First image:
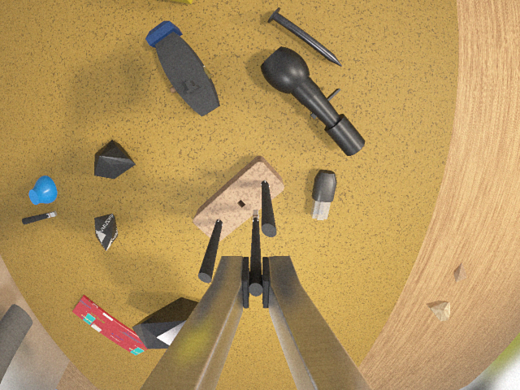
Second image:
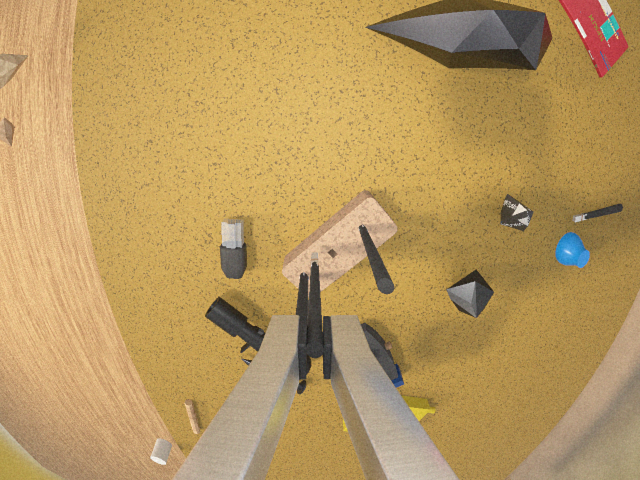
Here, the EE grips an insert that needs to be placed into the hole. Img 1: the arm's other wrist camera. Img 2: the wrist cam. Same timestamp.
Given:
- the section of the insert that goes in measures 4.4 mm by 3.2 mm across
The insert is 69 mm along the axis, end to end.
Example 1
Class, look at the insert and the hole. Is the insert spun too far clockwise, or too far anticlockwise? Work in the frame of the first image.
clockwise
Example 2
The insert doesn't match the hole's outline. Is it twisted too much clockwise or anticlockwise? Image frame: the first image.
clockwise
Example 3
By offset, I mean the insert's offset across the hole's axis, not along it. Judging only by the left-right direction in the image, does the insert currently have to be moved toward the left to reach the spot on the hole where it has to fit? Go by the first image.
Yes
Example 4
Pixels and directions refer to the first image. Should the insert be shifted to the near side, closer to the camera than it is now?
Yes
